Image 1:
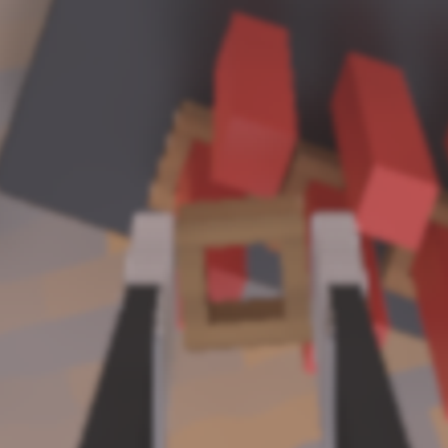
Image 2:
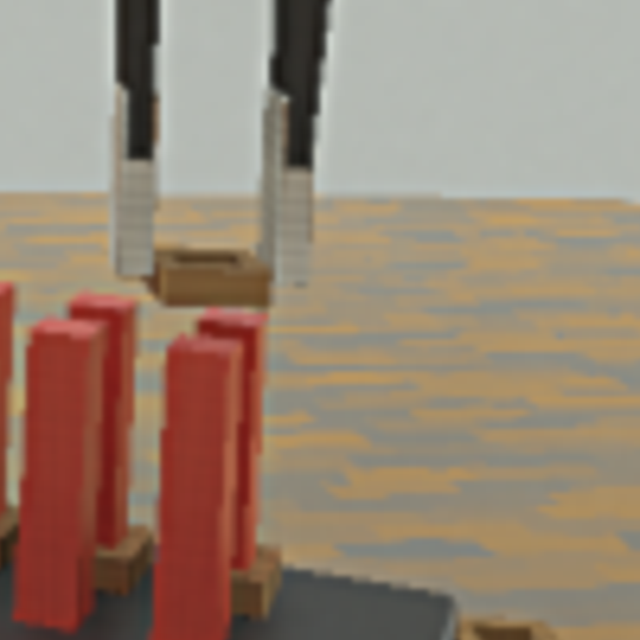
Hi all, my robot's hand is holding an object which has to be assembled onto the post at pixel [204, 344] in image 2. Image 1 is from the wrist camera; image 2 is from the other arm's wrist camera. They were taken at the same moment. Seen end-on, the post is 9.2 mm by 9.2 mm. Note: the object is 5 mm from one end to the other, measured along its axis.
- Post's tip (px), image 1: (253, 158)
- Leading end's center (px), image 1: (244, 260)
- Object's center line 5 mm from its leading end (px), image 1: (244, 281)
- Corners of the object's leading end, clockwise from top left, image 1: (176, 202), (301, 193), (311, 318), (186, 328)
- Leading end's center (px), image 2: (204, 295)
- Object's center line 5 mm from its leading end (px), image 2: (206, 262)
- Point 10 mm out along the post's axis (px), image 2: (207, 274)
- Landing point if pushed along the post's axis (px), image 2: (203, 326)
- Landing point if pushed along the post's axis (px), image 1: (244, 242)
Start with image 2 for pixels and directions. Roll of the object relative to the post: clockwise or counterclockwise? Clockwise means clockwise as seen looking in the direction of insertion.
Counterclockwise
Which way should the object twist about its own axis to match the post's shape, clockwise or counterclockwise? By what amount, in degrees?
Clockwise, 24°
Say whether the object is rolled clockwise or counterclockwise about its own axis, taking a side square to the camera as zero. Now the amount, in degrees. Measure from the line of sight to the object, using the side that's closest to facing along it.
Counterclockwise, 12°
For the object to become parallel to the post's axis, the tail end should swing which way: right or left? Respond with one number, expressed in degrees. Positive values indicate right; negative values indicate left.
0
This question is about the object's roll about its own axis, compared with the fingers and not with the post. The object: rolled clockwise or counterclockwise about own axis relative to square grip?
Counterclockwise
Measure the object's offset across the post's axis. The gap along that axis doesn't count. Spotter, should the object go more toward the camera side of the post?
Yes
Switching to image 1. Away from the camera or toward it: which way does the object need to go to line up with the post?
toward
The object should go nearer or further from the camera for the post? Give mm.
Nearer, 11.4 mm.
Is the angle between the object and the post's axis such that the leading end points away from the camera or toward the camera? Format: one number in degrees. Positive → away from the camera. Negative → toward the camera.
0
